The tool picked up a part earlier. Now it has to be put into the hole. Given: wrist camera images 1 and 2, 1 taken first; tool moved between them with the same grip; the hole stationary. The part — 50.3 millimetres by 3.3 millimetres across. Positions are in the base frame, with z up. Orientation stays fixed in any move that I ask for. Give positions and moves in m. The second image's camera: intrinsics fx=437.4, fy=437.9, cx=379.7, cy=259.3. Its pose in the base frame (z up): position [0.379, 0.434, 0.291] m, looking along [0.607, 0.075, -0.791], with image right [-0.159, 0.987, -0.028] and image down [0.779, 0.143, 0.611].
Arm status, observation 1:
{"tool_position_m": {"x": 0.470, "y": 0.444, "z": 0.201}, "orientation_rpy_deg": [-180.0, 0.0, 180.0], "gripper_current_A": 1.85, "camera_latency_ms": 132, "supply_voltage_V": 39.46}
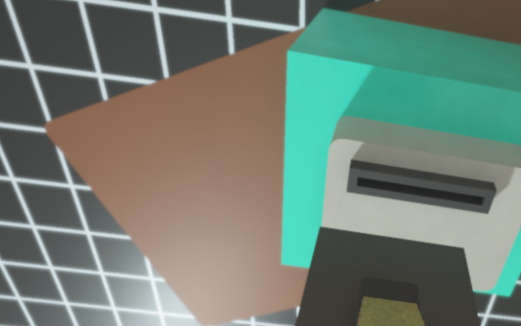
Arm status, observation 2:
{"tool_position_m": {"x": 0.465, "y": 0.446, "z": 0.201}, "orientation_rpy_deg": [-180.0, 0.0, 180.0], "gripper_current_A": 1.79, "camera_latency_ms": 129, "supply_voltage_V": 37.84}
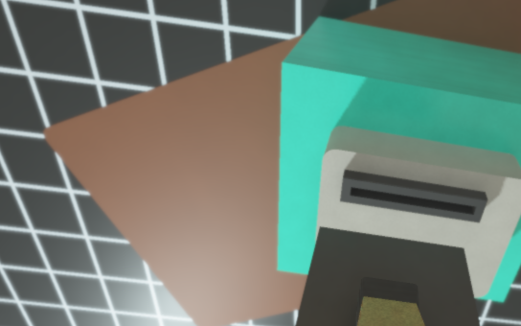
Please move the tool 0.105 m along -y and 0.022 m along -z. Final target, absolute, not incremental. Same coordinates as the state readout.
{"x": 0.465, "y": 0.341, "z": 0.179}
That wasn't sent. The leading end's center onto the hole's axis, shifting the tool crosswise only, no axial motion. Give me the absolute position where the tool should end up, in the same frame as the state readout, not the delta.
{"x": 0.465, "y": 0.454, "z": 0.201}
